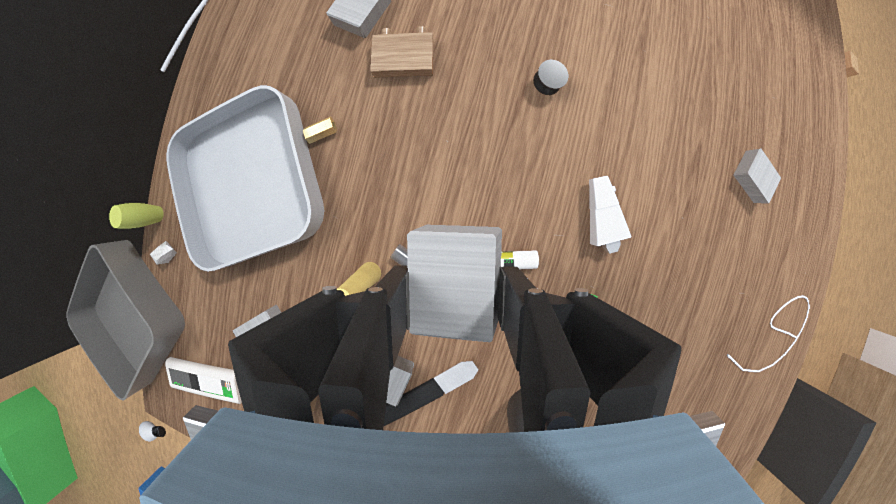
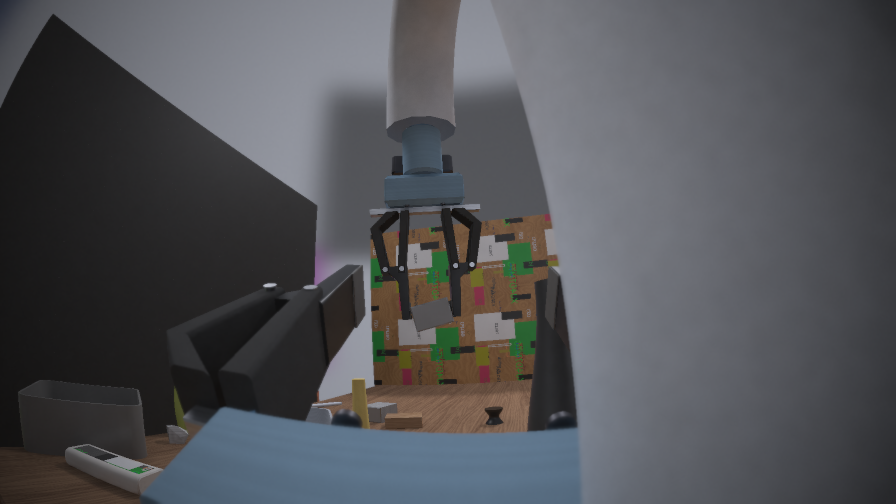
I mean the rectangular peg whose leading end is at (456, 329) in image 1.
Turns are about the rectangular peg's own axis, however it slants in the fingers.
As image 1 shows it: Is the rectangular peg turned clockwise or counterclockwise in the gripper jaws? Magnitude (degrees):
12° clockwise
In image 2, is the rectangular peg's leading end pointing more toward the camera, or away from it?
Toward
